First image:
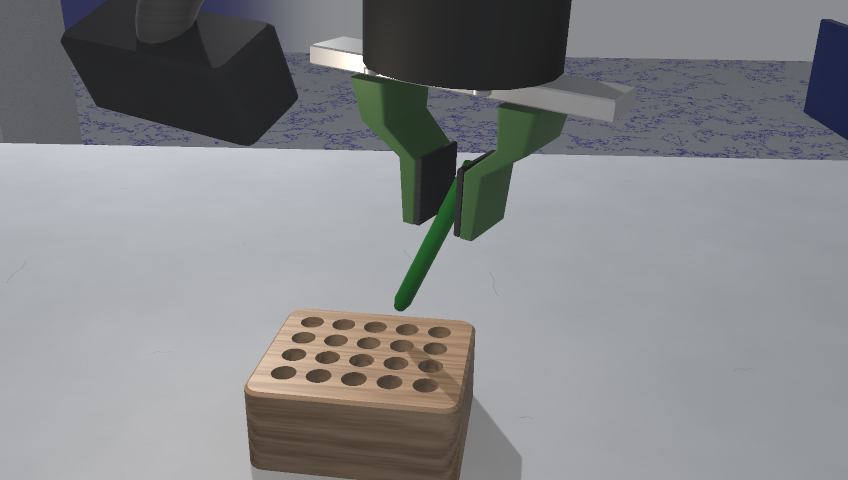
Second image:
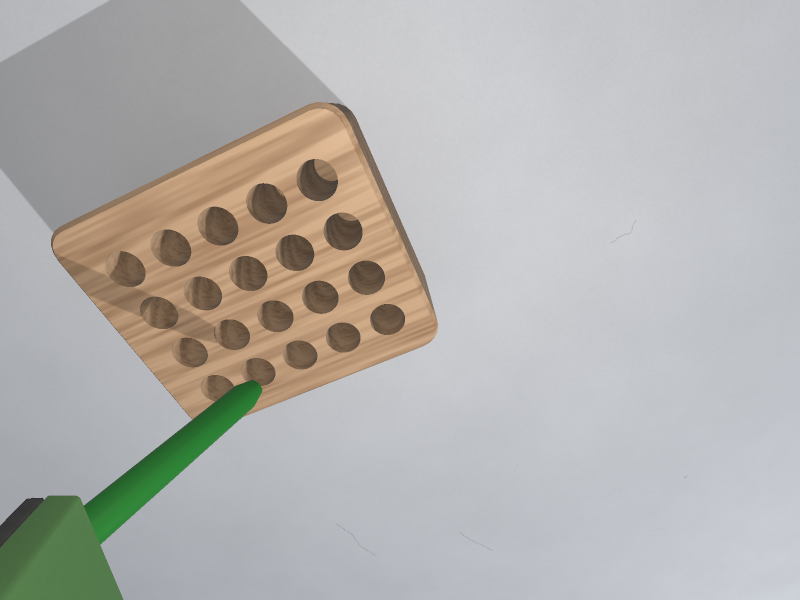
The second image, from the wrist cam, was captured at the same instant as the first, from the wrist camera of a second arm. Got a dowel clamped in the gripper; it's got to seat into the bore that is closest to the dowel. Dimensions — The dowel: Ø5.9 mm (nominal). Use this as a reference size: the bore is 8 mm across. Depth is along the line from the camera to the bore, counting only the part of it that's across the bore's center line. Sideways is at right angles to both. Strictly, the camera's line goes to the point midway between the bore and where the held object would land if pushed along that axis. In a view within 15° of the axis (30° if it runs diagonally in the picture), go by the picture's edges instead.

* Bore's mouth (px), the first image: (407, 329)
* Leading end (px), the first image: (399, 307)
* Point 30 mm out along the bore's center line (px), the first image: (407, 249)
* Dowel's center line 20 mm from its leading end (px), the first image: (421, 265)
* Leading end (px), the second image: (255, 387)
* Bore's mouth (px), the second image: (258, 372)
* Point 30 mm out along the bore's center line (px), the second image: (212, 472)
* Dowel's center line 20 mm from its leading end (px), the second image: (178, 451)
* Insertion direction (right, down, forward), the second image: [-0.05, -0.42, 0.91]
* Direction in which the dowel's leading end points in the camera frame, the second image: [0.39, -0.40, 0.83]
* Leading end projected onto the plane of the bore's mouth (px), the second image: (265, 364)
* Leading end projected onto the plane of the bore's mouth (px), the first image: (399, 330)

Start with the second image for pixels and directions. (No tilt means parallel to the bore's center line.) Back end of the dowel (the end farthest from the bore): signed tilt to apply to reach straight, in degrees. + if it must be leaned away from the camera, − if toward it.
-12.7°

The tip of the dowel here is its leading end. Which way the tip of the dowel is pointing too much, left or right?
It points too much to the right.

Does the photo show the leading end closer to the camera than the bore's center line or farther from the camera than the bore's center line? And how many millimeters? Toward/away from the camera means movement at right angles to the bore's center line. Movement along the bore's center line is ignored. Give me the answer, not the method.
2.8 mm closer

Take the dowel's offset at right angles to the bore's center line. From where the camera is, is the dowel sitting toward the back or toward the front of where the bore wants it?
front

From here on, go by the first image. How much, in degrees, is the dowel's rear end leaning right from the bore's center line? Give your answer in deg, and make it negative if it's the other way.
21.4

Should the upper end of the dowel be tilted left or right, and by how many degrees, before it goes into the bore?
Left, 21.4 degrees
